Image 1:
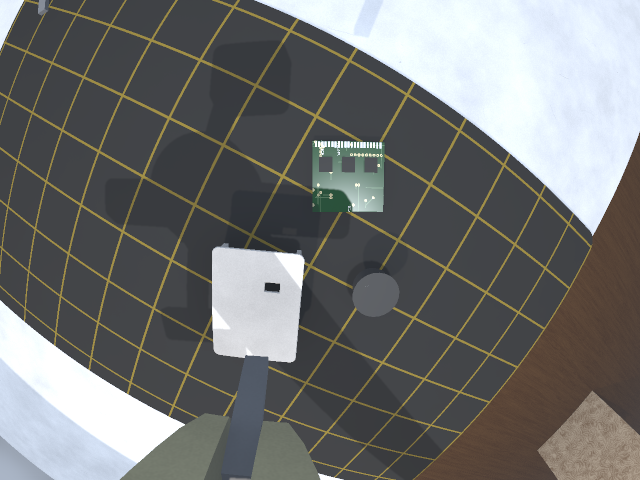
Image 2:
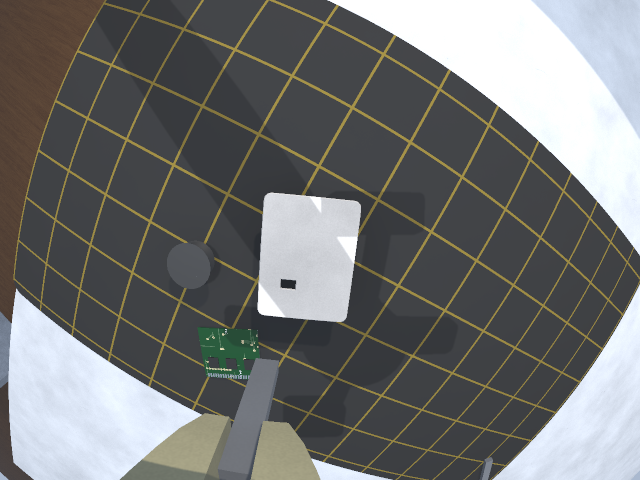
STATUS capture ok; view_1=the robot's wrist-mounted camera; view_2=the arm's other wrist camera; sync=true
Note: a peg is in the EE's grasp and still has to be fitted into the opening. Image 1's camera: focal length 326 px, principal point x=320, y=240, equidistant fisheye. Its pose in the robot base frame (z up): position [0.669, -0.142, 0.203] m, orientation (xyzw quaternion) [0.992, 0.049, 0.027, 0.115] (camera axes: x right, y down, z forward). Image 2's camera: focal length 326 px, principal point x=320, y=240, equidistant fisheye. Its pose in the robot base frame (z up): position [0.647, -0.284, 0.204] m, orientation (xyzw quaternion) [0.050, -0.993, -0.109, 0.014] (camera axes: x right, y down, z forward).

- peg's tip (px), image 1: x=257, y=361
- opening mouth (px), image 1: x=272, y=287
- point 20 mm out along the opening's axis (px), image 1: x=268, y=301
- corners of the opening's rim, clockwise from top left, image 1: x=265, y=282, x=280, y=283, x=279, y=292, x=264, y=291
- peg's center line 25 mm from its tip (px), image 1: x=249, y=407
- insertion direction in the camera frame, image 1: [-0.04, -0.23, 0.97]
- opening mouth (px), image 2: x=288, y=284
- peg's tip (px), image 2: x=267, y=365
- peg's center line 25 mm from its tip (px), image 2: x=255, y=408
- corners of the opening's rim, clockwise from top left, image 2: x=280, y=279, x=295, y=280, x=295, y=289, x=280, y=288
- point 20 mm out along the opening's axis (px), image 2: x=285, y=297
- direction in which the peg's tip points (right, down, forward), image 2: [0.01, -0.20, 0.98]
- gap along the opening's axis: 80 mm
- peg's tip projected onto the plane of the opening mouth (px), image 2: x=284, y=288
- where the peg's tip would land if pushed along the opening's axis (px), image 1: x=275, y=284

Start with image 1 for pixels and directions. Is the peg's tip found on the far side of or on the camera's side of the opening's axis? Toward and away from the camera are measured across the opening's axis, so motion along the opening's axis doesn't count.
camera's side

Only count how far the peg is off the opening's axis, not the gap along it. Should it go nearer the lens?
No

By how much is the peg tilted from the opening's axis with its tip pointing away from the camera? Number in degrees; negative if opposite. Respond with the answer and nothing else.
0

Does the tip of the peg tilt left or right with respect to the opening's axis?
left

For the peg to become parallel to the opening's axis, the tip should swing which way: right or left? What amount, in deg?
2 deg right
